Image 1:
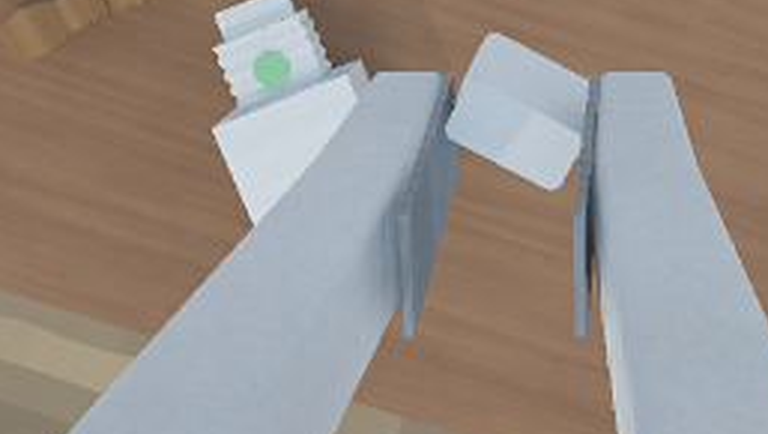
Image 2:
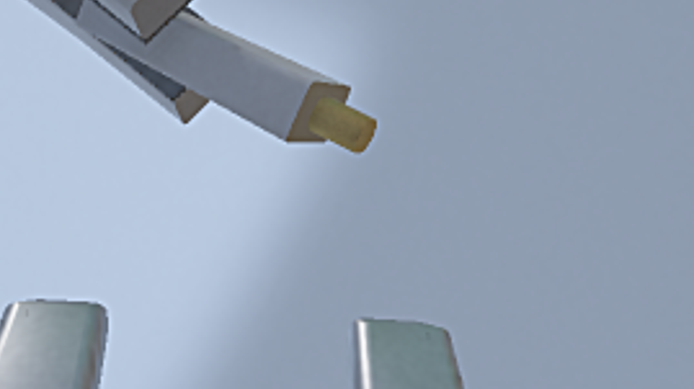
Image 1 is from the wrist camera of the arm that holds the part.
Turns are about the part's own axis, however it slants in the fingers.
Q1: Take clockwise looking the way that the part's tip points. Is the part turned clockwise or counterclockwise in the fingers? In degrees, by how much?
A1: 28° clockwise
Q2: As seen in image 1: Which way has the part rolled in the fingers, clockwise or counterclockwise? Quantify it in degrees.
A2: 28° clockwise
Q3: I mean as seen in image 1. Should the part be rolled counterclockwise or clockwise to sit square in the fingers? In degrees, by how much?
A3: 28° counterclockwise
